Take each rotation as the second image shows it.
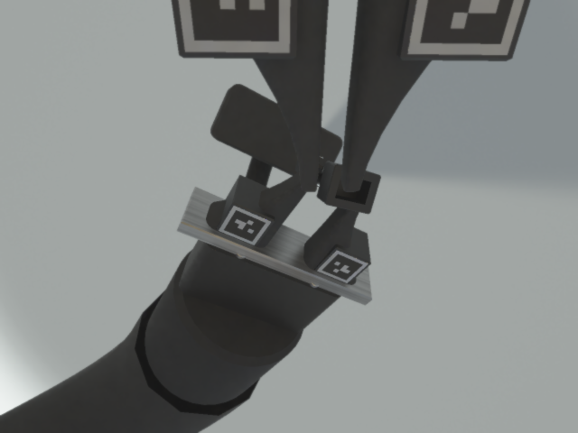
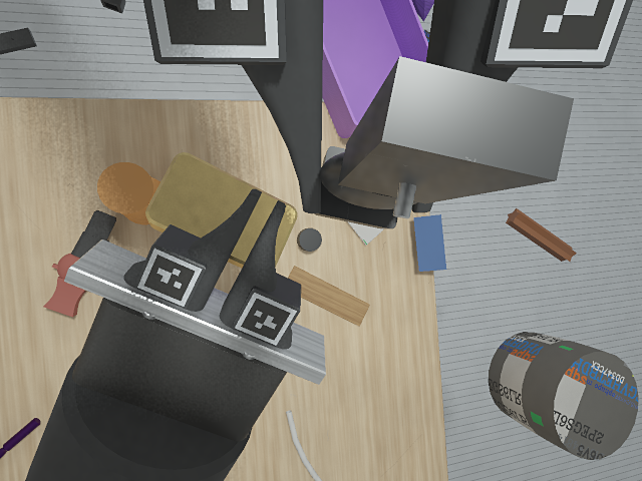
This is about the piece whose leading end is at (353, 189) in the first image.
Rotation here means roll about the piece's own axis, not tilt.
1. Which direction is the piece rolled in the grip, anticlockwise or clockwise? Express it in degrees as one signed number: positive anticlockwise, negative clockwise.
-12

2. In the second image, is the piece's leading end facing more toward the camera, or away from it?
away

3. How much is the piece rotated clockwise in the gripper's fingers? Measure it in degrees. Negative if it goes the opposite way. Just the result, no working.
12

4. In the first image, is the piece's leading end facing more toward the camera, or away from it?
toward
